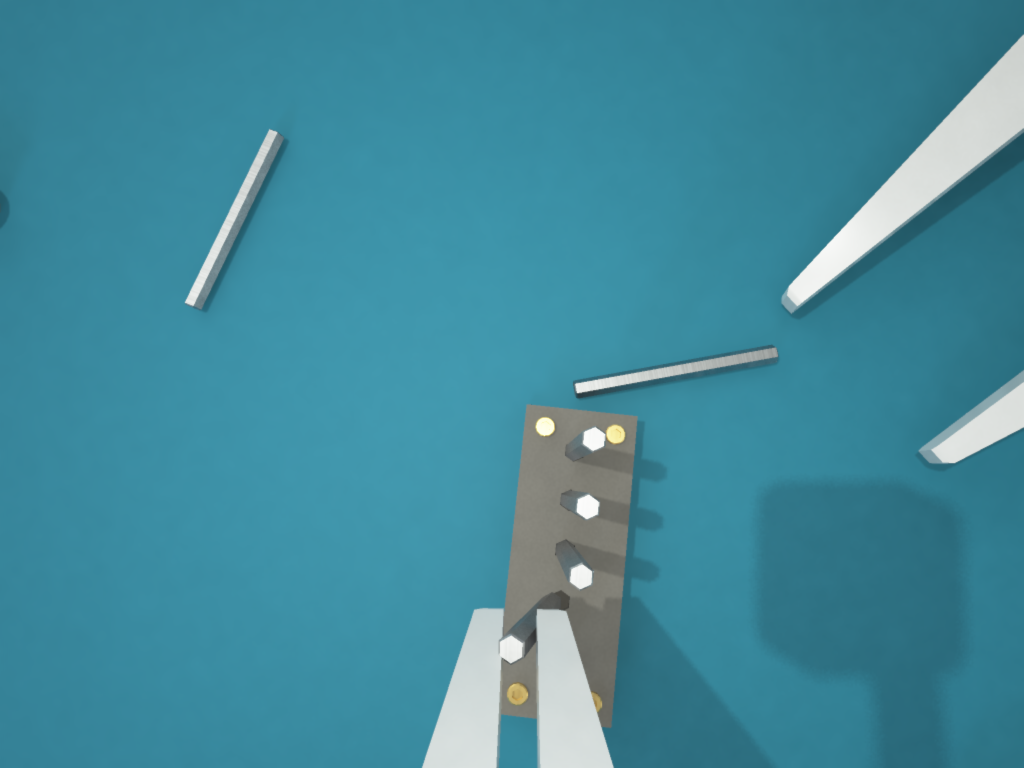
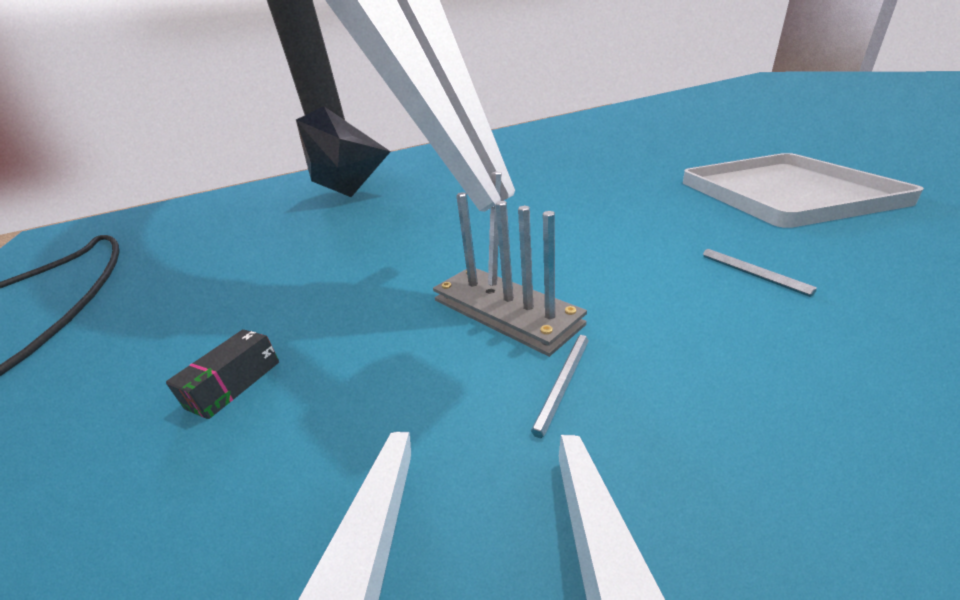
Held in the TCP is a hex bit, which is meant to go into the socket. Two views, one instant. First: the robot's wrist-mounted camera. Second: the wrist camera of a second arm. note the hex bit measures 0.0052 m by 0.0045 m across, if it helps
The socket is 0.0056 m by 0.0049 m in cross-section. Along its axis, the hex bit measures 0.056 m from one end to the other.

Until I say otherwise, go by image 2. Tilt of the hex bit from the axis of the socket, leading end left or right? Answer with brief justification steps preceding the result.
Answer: Leading end at (492, 284)
50 mm back along its center line: (496, 186)
If it were straight, that would be at (483, 190)
The difference has a component of 13.7 px right
At about 2.16 px/mm, that's 13.7 / 2.16 = 6.3 mm
Its tail end leans asin(6.3 / 50) = 7° that way, so its leading end points left
So: left
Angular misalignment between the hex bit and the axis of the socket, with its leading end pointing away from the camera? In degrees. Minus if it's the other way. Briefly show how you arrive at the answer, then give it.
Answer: If it were straight, the hex bit would be seen about 60° from end-on
It's seen about 66° from end-on
Its tail end leans 66 - 60 = 6° away from the camera, so its leading end points toward the camera
So: -6
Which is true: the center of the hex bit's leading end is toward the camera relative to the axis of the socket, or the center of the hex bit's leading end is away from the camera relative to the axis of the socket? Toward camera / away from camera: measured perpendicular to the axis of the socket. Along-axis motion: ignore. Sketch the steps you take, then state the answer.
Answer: Leading end at (492, 284), socket at (490, 291)
Gap along the axis ≈ 3.3 mm
Pushed straight in, it lands at (493, 289)
Its miss has a component of 1.4 px away from the camera
Scale that way ≈ 0.98 px/mm
Offset = 1.4 / 0.98 = 1.4 mm
So: away
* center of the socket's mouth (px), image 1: (559, 601)
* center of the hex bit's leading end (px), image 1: (552, 602)
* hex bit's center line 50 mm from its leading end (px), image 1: (517, 641)
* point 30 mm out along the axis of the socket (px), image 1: (567, 625)
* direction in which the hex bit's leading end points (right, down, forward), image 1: [0.18, 0.17, 0.97]
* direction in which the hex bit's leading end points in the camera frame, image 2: [-0.02, 0.90, 0.44]
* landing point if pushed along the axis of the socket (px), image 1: (551, 600)
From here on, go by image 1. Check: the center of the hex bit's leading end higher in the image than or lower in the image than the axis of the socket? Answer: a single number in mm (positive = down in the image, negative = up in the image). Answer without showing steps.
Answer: -0.3
